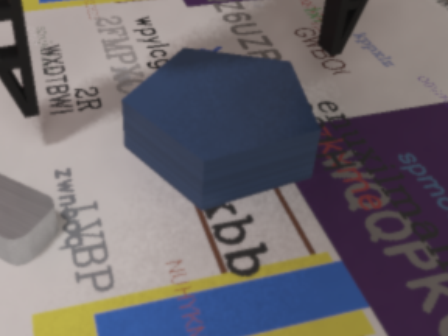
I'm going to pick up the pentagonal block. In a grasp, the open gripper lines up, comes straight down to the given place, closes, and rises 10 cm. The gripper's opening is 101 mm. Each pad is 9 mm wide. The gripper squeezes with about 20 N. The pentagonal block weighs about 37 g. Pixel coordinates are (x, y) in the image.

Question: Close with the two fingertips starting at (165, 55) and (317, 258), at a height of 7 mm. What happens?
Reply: It's held firmly, and lifts cleanly.
